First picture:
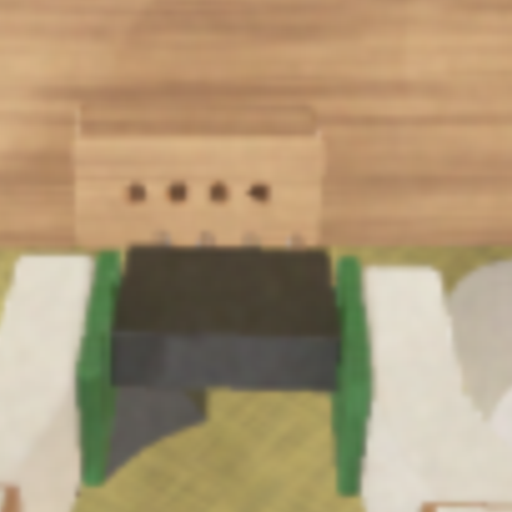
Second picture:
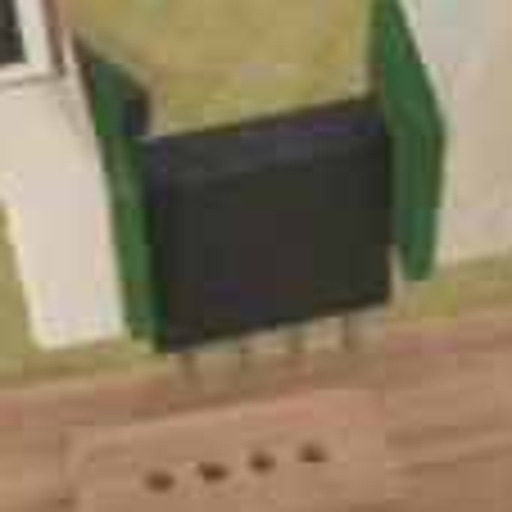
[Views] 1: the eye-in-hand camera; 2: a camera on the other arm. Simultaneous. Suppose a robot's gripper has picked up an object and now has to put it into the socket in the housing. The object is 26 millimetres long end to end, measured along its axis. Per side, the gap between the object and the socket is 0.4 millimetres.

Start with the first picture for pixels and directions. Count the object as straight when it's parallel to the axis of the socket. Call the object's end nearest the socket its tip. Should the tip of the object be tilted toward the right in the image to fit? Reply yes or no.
no
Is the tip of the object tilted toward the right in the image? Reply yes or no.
yes
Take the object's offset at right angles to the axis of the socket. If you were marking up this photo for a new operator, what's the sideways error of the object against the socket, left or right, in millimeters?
Right, 3.0 mm
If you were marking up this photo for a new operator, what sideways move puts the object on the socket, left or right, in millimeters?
Left, 3.0 mm
